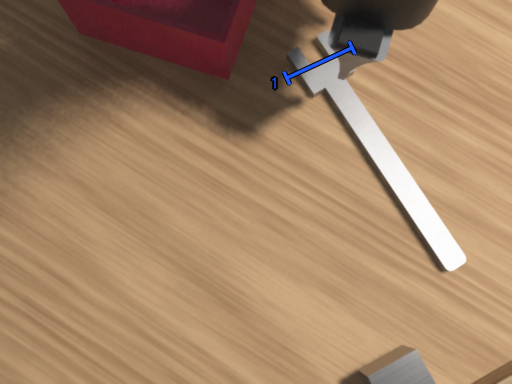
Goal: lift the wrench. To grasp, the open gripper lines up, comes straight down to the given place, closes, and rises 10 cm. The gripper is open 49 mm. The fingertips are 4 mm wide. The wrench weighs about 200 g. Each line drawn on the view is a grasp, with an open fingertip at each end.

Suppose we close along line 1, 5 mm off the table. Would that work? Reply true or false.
true
